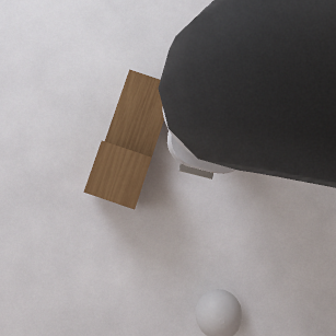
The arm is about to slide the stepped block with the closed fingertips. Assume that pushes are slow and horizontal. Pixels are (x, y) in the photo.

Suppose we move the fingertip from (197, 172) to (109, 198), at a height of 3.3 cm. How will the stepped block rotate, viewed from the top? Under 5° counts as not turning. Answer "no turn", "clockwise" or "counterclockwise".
clockwise
